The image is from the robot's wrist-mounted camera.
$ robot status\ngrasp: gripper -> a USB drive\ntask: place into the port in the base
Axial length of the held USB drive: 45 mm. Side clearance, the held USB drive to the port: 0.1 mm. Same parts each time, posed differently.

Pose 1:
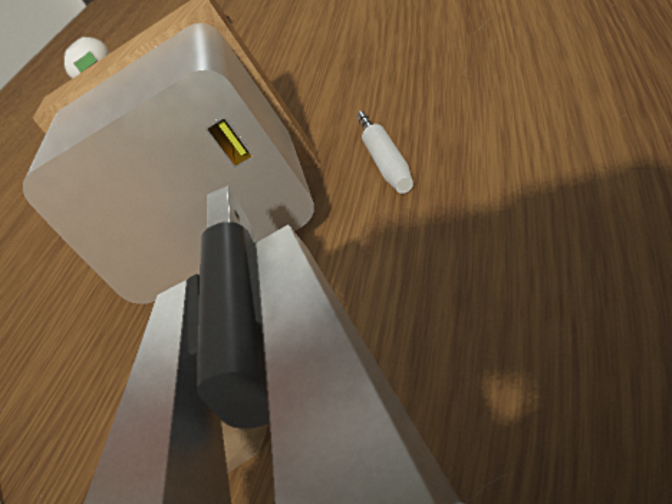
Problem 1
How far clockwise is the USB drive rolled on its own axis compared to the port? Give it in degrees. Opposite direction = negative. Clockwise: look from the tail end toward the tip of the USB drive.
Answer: 7
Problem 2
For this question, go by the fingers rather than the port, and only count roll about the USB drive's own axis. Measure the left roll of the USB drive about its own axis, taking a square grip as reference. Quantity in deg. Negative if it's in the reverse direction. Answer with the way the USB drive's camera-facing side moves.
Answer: -9
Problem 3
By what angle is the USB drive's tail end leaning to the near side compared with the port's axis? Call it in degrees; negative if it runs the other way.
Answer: 0

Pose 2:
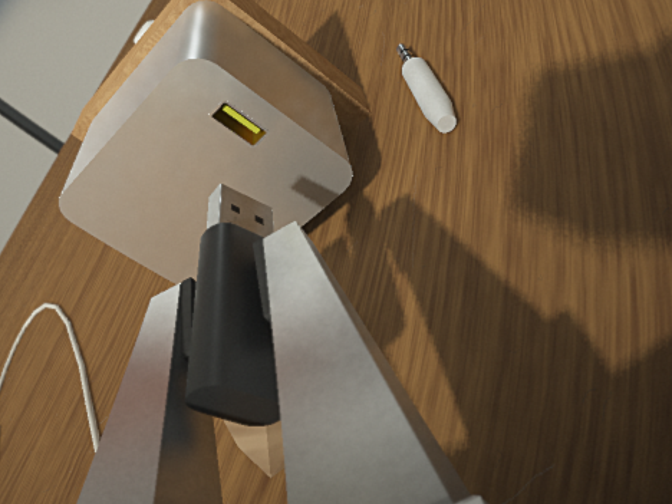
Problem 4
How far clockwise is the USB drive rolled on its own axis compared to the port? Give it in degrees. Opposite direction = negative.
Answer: -8
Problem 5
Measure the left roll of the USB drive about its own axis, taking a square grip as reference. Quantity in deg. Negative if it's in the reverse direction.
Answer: 24
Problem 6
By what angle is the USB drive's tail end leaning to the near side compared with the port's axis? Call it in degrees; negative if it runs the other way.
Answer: 0

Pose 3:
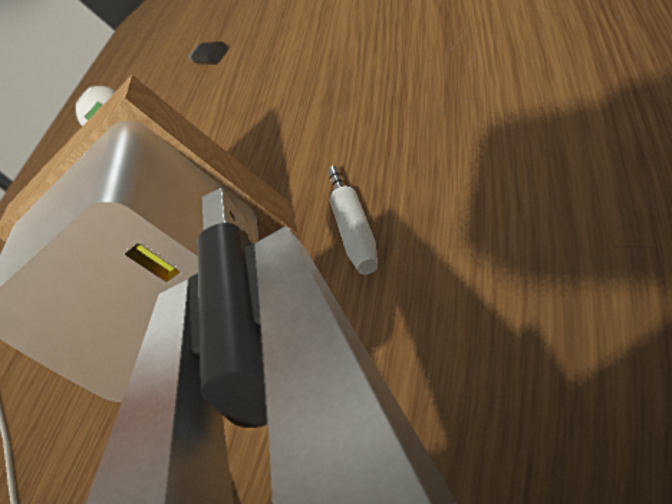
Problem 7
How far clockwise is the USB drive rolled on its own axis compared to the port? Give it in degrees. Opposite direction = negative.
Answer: 17
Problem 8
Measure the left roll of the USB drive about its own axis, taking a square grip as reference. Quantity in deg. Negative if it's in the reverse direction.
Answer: -5
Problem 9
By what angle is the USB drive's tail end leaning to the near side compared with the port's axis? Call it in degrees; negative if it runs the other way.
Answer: 1

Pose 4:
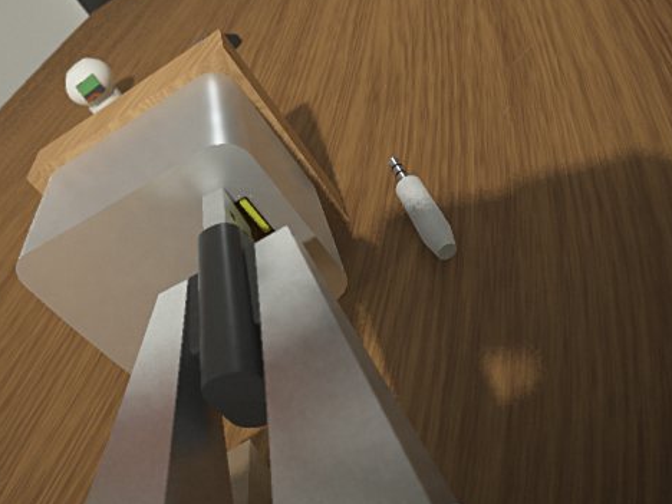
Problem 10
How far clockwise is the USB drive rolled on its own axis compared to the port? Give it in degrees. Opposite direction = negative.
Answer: 5
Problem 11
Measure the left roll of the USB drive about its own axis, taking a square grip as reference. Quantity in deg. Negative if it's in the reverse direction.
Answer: -5
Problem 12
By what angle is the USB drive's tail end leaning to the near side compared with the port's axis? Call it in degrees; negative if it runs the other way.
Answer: 0

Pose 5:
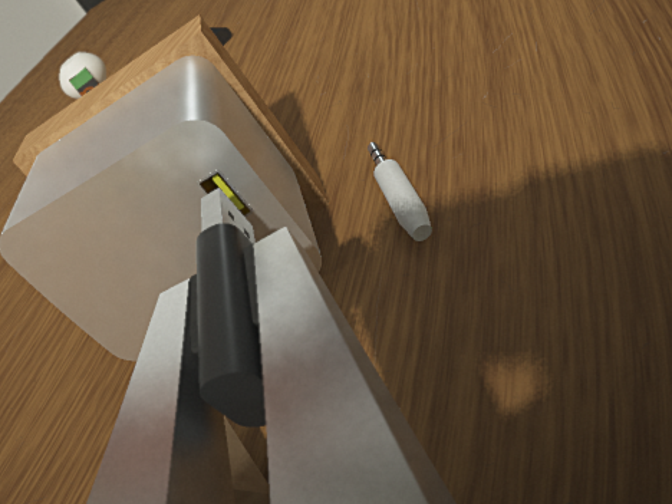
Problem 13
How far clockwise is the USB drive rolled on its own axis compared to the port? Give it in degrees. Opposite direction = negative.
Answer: 0
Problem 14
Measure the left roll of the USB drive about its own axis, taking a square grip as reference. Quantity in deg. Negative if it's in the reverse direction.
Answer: 0
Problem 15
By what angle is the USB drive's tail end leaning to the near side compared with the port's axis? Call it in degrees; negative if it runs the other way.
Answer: 0

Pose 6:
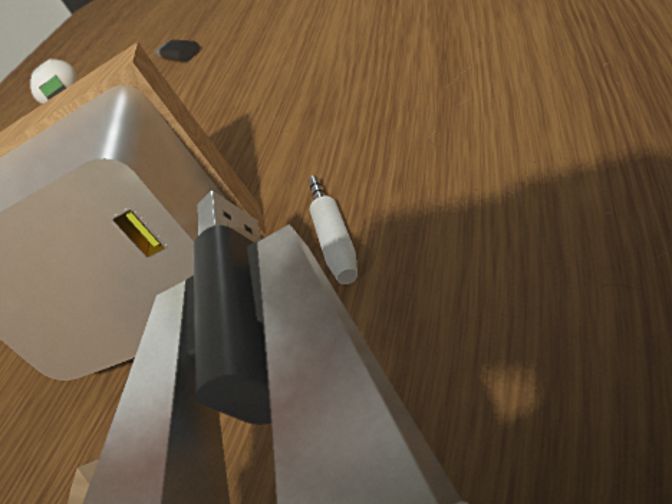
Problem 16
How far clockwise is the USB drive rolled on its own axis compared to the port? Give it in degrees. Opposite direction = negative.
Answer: -17
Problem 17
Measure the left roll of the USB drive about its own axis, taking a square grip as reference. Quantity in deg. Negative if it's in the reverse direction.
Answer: 15
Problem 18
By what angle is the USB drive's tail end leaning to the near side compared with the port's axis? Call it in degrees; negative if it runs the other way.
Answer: 0

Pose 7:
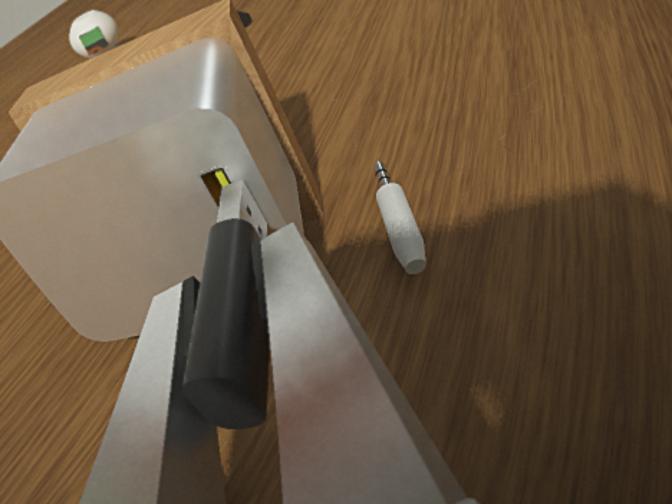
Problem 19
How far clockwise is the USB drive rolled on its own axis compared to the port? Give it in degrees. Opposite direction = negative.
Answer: -1
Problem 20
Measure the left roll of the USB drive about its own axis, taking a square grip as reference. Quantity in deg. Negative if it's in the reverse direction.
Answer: -9
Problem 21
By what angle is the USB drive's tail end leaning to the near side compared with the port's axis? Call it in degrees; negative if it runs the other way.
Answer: -1

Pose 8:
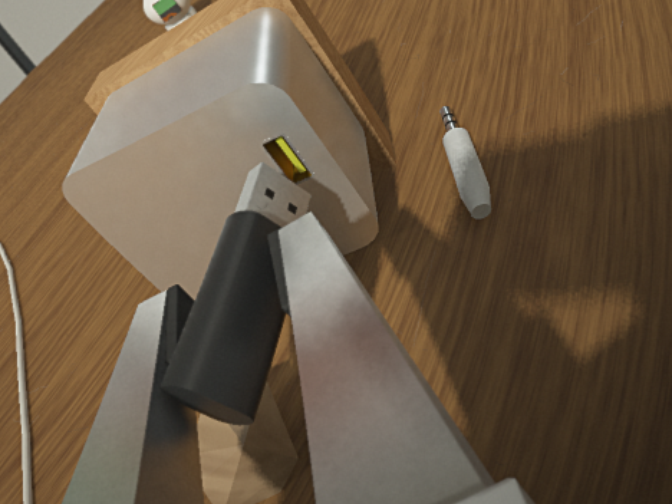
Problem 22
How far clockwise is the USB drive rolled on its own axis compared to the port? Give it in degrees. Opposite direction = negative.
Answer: -20
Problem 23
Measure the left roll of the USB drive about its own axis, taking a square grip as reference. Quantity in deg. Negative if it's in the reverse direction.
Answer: 21
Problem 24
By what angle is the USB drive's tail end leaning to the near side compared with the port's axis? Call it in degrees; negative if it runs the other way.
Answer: -8
